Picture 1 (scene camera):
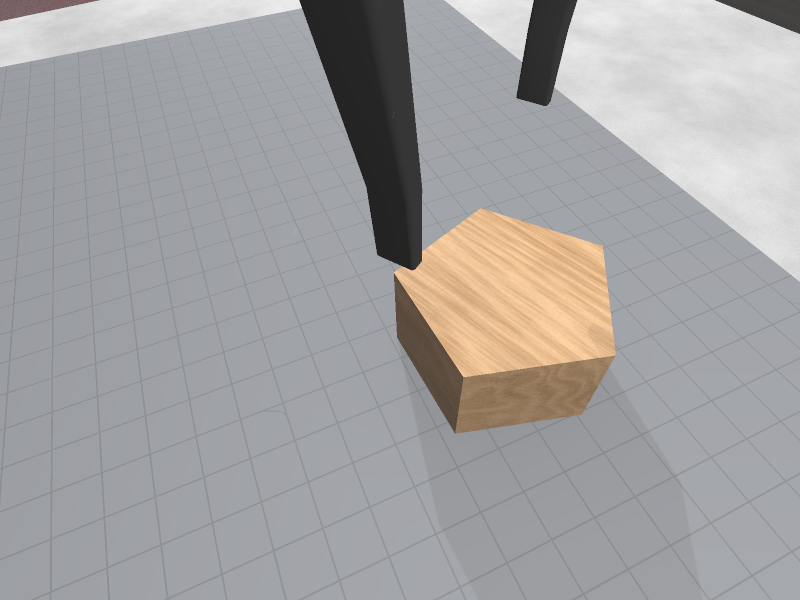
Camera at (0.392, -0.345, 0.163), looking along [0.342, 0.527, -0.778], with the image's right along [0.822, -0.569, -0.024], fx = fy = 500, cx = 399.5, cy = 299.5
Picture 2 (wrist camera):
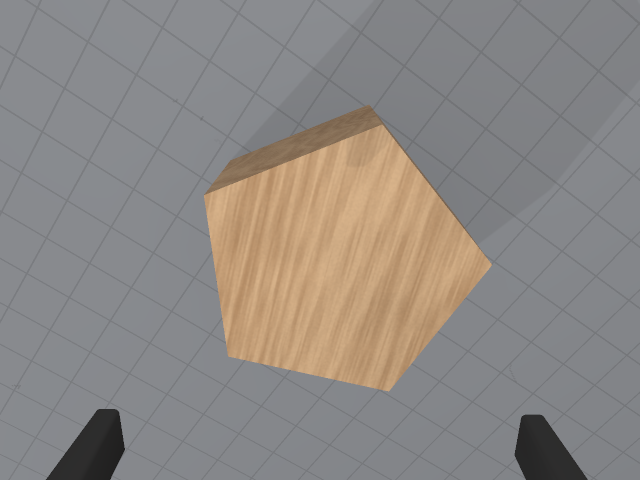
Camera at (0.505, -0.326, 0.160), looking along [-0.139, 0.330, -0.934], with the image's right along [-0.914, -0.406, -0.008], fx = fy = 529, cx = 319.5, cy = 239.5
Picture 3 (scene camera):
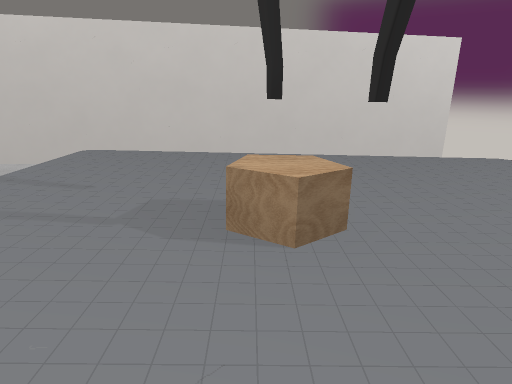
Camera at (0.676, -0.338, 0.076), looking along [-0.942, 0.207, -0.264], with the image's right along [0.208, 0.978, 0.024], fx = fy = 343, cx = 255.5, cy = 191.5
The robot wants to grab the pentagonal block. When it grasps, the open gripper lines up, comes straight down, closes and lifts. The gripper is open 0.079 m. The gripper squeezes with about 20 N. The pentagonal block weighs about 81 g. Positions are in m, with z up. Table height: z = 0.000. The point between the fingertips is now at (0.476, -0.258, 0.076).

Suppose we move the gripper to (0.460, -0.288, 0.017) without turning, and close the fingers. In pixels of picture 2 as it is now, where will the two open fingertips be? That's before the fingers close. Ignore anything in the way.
(278, 233) and (552, 236)

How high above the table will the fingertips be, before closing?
0.017 m

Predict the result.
A finger hits the pentagonal block on the way in.

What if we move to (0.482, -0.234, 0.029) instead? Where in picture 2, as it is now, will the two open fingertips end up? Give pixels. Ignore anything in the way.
(138, 373) and (405, 376)

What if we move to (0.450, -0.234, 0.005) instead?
(249, 364) and (477, 367)
